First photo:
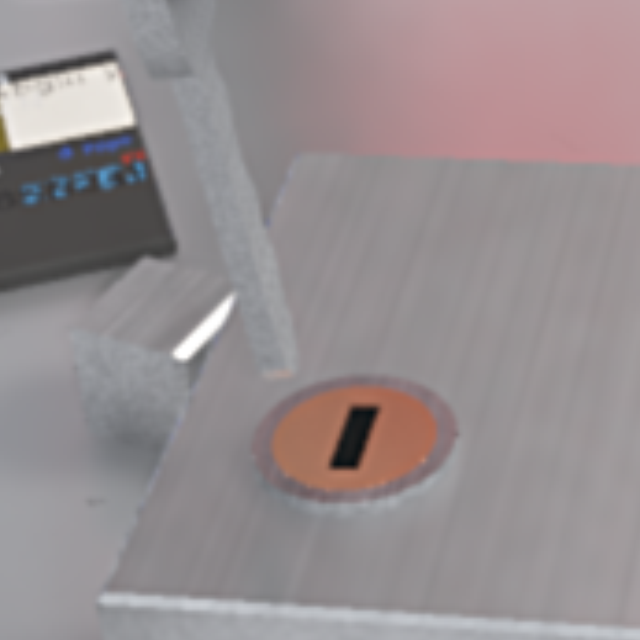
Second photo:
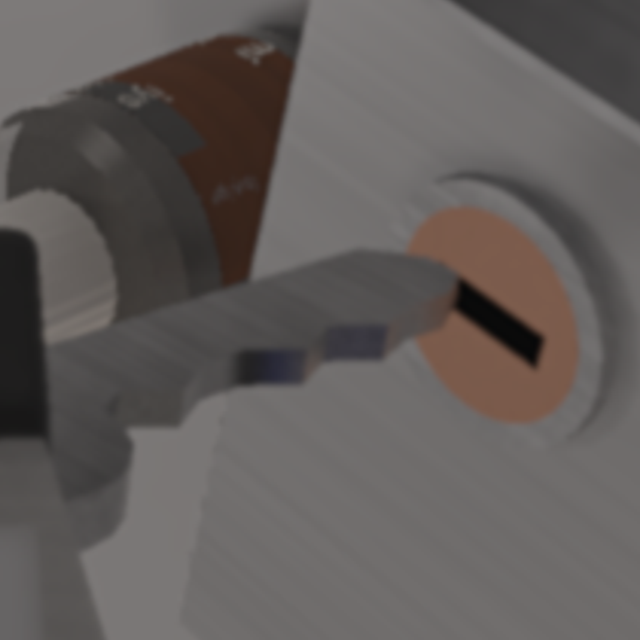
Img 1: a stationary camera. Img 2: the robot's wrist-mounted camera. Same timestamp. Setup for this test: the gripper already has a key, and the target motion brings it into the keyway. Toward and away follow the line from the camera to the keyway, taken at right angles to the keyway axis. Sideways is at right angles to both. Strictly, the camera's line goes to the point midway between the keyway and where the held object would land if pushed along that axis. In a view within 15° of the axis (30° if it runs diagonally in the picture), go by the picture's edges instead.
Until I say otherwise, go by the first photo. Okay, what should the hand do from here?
Tilt the key's rear end 7 degrees right, pivoting on its tip. Twist it 11 degrees clockwise, as seen from its rear end. Move the key 5 mm right and 2 mm towards the camera. Then push it straight in.
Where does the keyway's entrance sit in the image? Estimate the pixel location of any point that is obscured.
[354, 437]
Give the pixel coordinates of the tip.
[283, 368]
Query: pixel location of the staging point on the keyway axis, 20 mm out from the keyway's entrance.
[331, 251]
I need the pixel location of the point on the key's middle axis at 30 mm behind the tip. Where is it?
[199, 80]
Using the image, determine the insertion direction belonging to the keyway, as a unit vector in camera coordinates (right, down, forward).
[0.07, 0.88, 0.48]
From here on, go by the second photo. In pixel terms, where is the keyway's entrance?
[488, 315]
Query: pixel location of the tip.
[440, 281]
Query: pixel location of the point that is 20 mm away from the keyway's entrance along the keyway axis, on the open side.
[271, 423]
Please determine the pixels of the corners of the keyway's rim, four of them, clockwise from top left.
[440, 260], [546, 336], [537, 371], [432, 294]
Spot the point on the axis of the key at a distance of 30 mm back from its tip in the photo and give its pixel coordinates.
[94, 395]
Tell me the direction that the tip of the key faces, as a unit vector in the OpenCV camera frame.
[0.74, -0.15, 0.65]
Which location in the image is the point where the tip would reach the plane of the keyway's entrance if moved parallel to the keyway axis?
[512, 246]
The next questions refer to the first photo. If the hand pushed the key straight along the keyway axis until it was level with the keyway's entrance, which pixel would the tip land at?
[292, 430]
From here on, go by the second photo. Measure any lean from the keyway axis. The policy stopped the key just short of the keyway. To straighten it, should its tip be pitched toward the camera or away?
Its tip should be pitched toward the camera.
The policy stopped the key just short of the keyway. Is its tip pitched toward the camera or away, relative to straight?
Its tip is pitched away from the camera.
